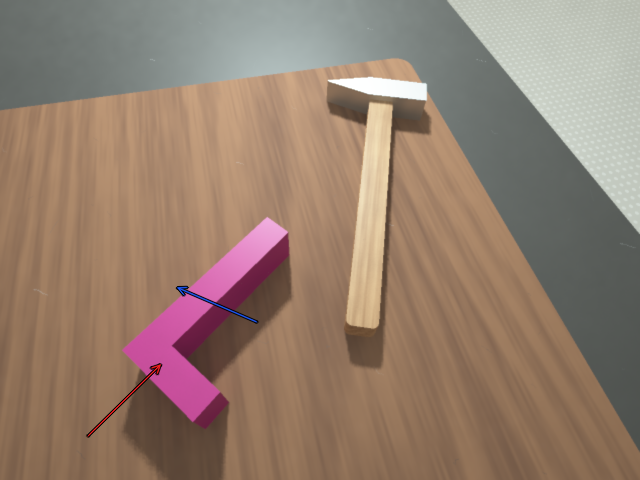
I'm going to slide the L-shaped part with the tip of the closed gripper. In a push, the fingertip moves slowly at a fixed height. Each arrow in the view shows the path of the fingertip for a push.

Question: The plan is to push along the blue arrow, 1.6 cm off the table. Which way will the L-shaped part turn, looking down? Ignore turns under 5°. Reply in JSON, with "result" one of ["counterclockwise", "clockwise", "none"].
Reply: {"result": "counterclockwise"}
